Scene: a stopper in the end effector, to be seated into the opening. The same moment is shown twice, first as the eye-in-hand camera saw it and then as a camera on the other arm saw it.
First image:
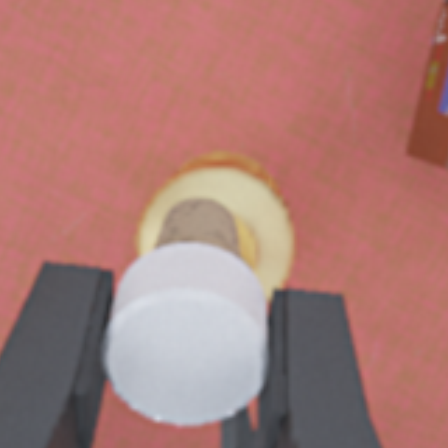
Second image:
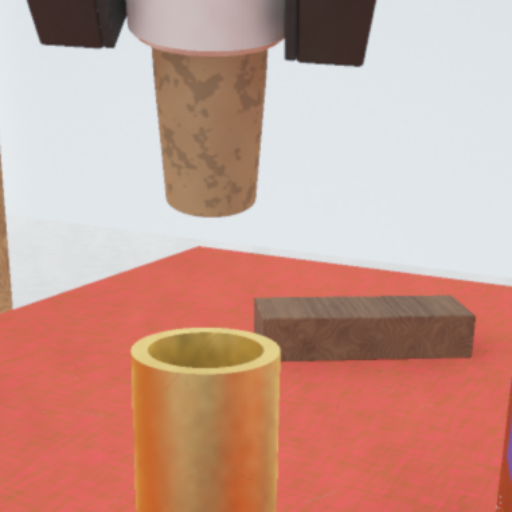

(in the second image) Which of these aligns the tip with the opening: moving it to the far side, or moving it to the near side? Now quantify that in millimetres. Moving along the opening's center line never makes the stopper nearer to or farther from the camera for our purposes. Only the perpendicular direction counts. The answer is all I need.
17 mm to the near side

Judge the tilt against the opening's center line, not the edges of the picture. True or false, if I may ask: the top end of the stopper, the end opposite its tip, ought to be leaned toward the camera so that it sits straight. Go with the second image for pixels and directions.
False

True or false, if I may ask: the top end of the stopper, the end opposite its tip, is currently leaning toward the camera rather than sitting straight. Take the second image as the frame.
True

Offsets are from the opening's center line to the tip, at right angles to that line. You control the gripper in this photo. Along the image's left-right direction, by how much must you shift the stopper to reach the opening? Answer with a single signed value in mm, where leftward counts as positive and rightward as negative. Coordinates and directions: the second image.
+1 mm
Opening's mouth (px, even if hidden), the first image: [205, 290]
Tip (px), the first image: [199, 231]
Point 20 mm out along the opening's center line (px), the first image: [199, 318]
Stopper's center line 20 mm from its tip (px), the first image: [193, 287]
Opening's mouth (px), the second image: [206, 349]
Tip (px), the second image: [211, 197]
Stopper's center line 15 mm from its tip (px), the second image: [210, 104]
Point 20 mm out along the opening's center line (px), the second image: [205, 214]
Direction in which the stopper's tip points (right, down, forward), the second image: [-0.03, 0.80, 0.60]
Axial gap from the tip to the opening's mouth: 20 mm
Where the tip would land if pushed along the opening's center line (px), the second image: [211, 318]
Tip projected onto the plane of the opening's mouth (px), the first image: [205, 215]
